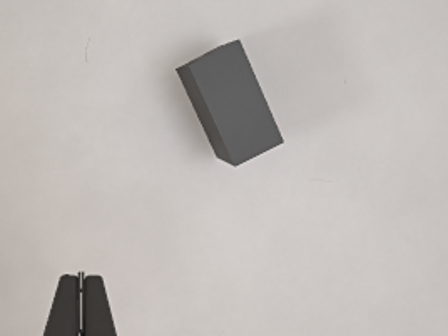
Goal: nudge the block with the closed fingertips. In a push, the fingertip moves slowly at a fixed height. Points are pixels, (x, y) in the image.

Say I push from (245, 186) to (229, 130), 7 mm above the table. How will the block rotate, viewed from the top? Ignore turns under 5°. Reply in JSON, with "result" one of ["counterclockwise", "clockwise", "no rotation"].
{"result": "no rotation"}
